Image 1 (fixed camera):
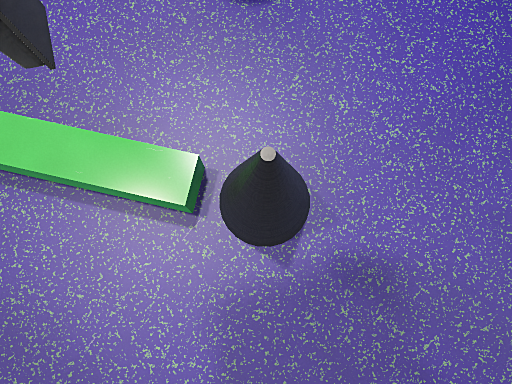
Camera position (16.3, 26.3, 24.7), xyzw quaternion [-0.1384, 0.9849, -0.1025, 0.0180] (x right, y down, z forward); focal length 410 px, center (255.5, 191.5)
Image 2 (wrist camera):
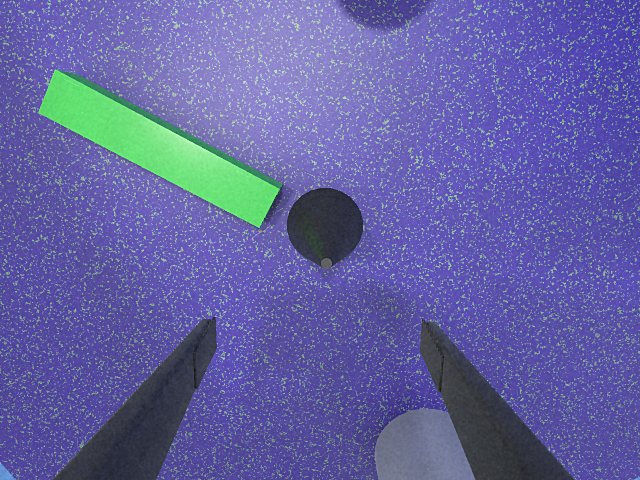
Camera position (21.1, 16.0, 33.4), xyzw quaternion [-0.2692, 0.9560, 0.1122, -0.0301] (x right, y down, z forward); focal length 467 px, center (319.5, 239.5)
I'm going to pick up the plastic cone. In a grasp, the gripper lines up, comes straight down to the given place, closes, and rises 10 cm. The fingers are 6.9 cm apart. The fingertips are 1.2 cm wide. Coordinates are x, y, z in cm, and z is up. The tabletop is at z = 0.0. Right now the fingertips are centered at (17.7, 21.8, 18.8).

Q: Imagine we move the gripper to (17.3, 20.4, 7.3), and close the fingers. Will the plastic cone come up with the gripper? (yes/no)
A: no

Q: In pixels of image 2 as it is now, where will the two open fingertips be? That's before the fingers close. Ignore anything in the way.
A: (278, 230) and (399, 232)
